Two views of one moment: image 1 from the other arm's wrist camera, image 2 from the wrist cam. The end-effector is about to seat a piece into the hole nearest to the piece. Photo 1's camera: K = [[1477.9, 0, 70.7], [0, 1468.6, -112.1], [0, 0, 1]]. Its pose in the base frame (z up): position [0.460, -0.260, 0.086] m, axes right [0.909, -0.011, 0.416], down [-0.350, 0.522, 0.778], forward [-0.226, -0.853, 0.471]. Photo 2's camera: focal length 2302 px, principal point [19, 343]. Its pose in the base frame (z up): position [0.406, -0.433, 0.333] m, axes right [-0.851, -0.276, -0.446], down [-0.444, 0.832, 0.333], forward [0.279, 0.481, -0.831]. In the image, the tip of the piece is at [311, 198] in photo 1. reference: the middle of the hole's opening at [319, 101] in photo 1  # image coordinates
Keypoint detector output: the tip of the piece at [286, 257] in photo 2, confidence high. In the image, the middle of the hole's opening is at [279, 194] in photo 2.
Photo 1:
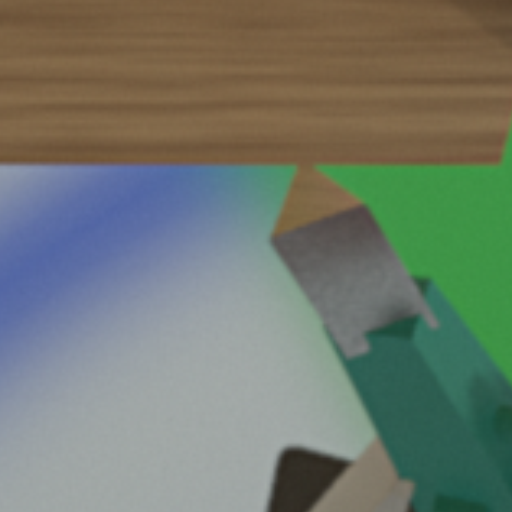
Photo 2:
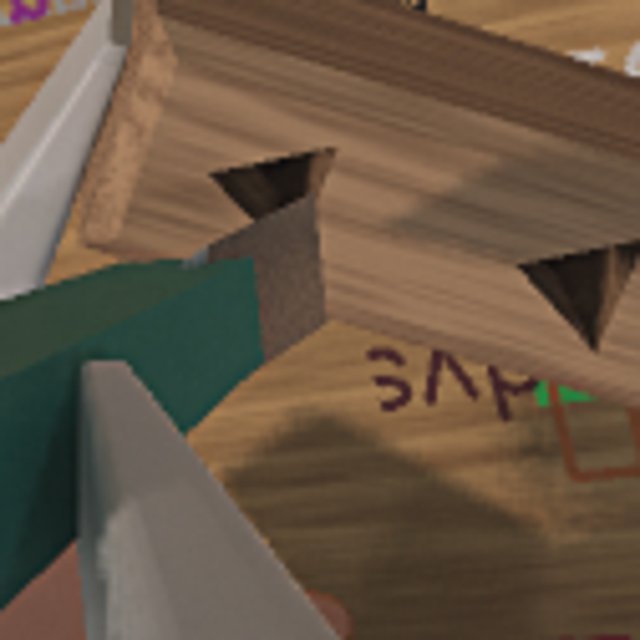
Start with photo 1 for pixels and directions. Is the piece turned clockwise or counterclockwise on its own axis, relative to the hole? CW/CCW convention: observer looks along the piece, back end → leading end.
Counterclockwise
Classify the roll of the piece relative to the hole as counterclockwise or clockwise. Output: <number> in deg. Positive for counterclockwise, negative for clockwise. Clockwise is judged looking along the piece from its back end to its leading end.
27
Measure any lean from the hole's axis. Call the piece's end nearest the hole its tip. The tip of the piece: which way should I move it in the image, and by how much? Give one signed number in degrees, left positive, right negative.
-26°
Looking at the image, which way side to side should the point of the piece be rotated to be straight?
Right
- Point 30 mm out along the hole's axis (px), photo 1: [289, 311]
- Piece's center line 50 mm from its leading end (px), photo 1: [478, 464]
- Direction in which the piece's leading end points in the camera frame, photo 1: [-0.46, -0.71, -0.54]
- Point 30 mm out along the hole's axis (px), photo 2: [316, 351]
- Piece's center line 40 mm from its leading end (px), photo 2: [39, 396]
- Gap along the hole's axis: 12.4 mm
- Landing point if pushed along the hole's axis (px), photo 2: [273, 199]
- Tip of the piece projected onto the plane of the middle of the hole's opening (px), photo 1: [324, 105]
